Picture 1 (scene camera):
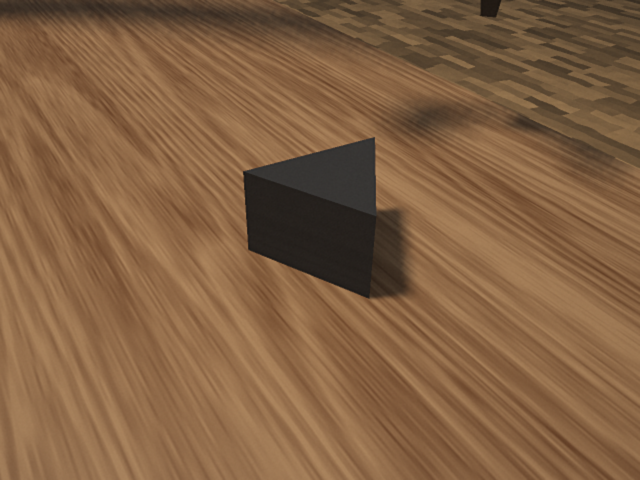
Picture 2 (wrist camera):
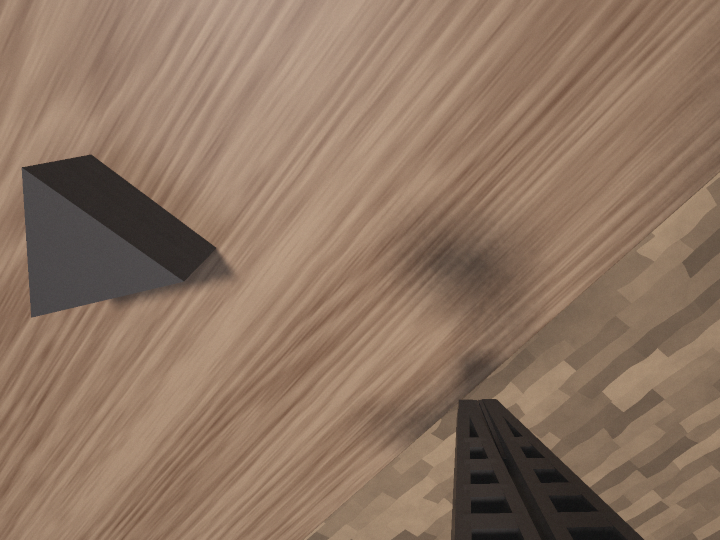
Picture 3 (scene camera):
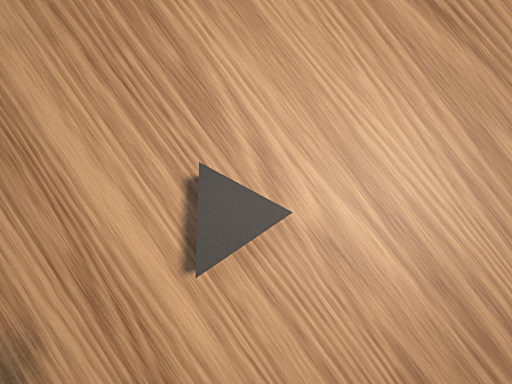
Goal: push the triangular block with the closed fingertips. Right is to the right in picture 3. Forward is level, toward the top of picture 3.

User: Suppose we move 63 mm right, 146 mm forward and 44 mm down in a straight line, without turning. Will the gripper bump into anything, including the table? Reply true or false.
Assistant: true
